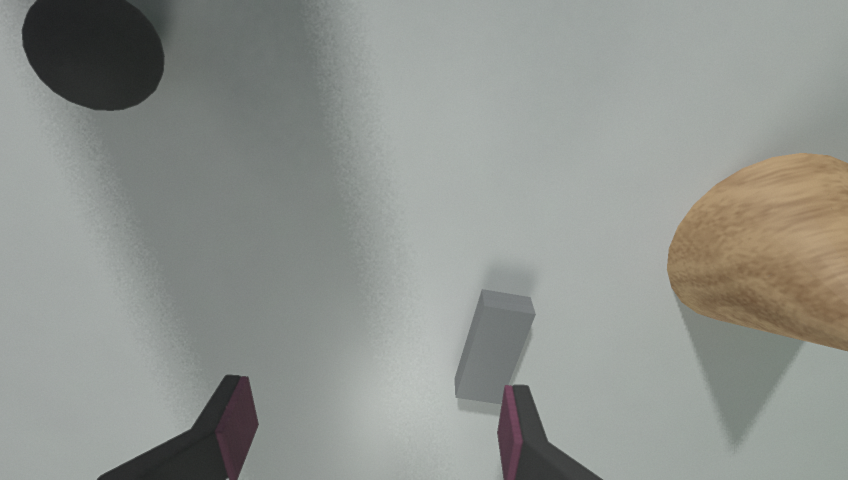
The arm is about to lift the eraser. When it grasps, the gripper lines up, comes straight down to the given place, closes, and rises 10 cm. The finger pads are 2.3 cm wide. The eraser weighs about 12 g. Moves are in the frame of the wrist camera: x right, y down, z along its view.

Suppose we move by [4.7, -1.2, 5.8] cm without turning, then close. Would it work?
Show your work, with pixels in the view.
Open fingertips: [405, 329] and [583, 335]
Their height above the table: 0.5 cm
Way in: clear.
The fingers overlap it by 0.7 cm from their tips.
Width at the pads: 2.4 cm
Once gripped, the pads press on it head-on.
Weight: about 12 g
Center of mass: [491, 349], 0.9 cm horizontally from the middle of where it's gripped
The pads can hold that.
Answer: Yes.

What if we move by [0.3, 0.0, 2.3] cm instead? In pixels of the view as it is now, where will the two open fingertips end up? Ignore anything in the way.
[283, 379] and [497, 386]

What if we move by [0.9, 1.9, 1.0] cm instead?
[290, 444] and [521, 452]

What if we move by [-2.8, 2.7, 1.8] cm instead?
[196, 456] and [415, 464]

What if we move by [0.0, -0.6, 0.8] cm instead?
[262, 376] and [496, 384]
